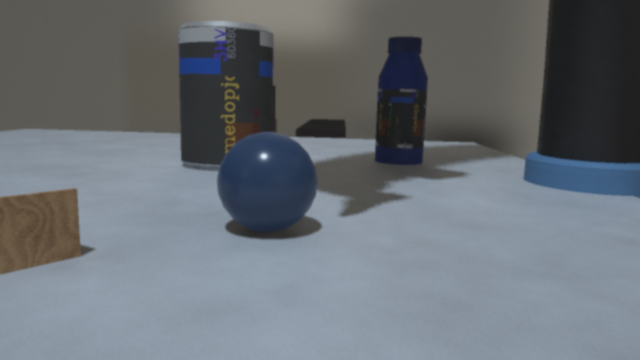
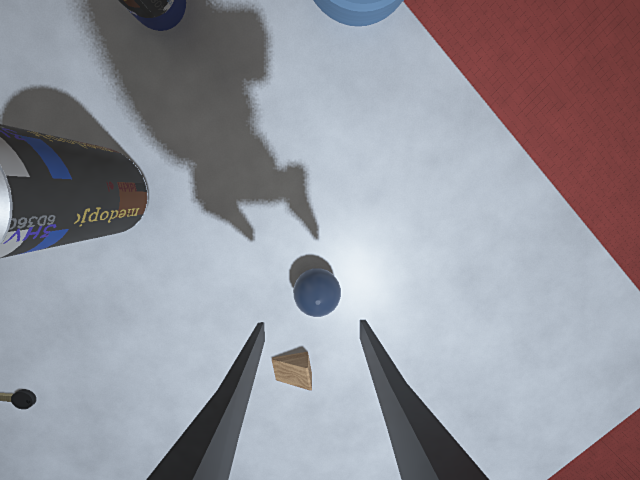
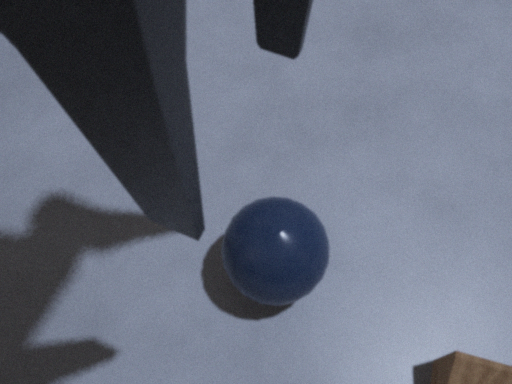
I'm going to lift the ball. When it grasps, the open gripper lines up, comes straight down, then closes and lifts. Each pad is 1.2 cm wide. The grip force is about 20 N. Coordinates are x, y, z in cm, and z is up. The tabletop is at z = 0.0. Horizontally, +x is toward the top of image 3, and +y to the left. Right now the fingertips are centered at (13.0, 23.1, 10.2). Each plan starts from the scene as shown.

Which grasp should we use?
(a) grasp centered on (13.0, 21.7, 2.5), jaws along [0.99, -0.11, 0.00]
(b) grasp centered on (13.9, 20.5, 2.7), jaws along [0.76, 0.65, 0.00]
(a)

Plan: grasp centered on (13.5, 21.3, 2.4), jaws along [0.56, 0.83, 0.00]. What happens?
It's held firmly, and lifts cleanly.

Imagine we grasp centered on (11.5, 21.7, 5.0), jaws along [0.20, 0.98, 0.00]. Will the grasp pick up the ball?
No.

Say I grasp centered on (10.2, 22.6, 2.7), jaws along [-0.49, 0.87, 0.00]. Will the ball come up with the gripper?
No.

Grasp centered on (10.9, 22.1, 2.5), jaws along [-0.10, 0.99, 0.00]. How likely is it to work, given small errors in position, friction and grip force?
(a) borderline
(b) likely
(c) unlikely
c

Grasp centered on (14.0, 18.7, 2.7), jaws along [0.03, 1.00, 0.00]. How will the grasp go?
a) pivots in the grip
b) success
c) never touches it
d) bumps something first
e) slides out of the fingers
d

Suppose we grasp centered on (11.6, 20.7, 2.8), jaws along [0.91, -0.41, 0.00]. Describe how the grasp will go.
It slips out as the fingers close.

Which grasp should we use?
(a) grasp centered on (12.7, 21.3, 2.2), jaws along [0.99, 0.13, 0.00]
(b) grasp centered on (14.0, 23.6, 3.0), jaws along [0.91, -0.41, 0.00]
(a)

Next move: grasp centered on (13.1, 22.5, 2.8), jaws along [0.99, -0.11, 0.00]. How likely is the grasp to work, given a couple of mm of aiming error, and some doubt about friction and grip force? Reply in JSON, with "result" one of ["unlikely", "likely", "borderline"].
{"result": "borderline"}

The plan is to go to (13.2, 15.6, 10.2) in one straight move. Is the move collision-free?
Yes
